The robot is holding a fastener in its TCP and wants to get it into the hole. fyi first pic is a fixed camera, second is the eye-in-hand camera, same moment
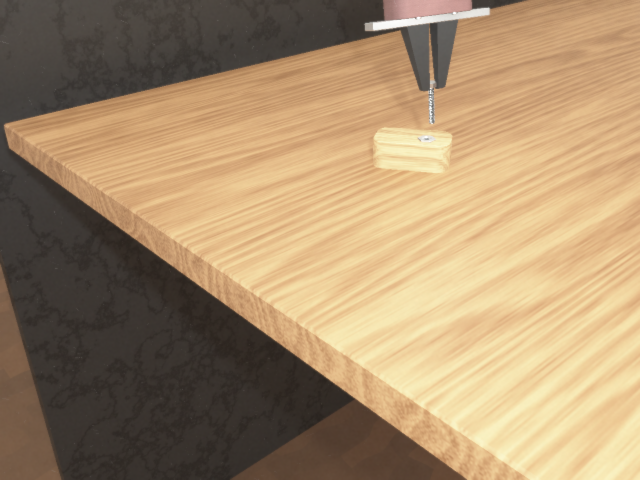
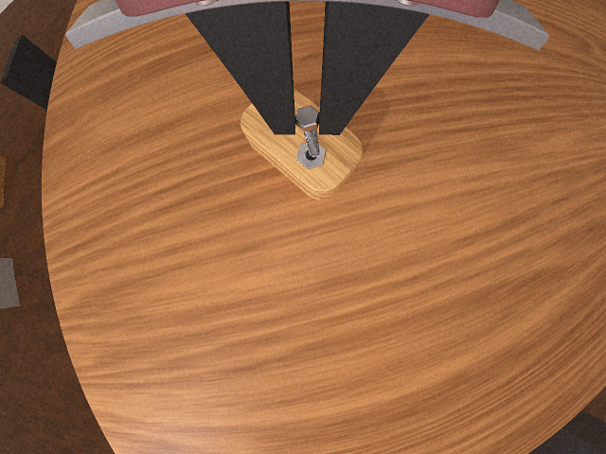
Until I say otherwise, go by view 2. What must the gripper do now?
Swing the fastener's top 6° to the right, pivoting on its tip. Shift the fastener 2 mm to the left and 4 mm further from the camera. Then guide it straight in.
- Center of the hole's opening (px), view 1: (426, 138)
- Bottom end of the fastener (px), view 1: (432, 123)
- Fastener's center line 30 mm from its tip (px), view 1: (431, 89)
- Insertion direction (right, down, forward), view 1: [0.02, 0.87, 0.48]
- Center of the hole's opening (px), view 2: (311, 154)
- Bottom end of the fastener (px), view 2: (314, 152)
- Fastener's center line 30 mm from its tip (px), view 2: (308, 123)
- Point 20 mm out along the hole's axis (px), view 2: (312, 139)
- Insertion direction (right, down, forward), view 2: [0.01, 0.08, 1.00]
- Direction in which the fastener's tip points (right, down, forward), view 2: [0.11, 0.09, 0.99]
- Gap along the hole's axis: 15 mm
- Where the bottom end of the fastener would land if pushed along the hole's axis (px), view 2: (313, 162)
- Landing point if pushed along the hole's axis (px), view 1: (430, 139)
